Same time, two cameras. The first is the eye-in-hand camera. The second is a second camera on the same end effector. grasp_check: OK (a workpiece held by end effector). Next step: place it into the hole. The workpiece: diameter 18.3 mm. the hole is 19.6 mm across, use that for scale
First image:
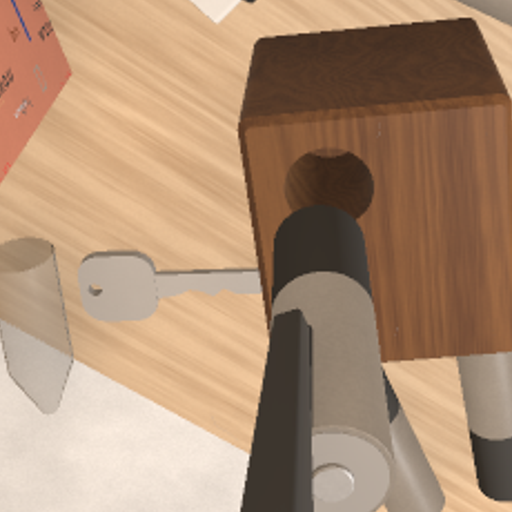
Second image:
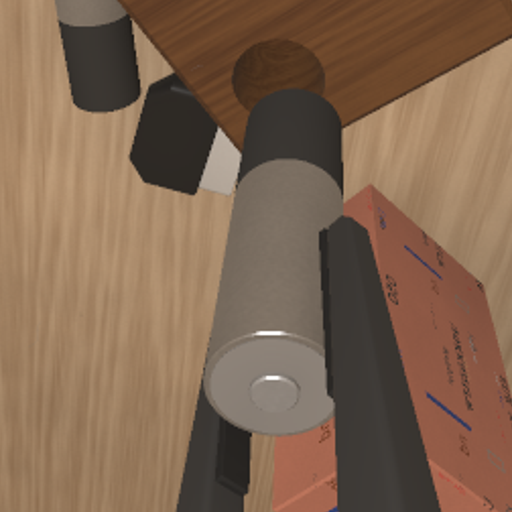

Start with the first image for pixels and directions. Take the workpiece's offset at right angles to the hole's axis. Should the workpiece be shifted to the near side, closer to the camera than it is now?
Yes

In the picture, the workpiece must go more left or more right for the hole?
More right

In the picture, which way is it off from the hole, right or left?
left

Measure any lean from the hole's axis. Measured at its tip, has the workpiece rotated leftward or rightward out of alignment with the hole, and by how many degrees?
Leftward, 1.8°
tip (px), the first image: (319, 244)
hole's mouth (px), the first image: (329, 188)
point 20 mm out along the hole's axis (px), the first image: (329, 235)
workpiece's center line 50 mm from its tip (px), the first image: (327, 408)
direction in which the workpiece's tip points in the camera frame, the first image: [-0.03, -0.40, 0.91]
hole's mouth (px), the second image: (278, 81)
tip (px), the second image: (294, 130)
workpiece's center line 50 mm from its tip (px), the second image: (280, 307)
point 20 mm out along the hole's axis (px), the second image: (275, 131)
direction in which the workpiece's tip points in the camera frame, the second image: [0.05, -0.48, 0.88]
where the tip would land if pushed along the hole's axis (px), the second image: (295, 83)
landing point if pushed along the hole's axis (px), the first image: (319, 200)

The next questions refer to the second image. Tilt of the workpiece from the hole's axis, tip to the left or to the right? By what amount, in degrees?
right, 1.5°

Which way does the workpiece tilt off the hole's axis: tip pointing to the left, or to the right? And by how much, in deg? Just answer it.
right, 1.5°
